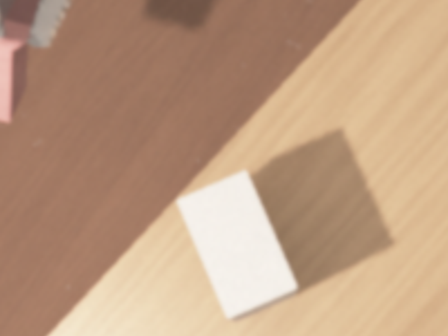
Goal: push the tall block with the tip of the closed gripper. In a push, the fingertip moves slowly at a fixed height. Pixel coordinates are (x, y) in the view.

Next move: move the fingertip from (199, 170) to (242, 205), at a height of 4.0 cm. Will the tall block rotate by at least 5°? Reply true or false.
true
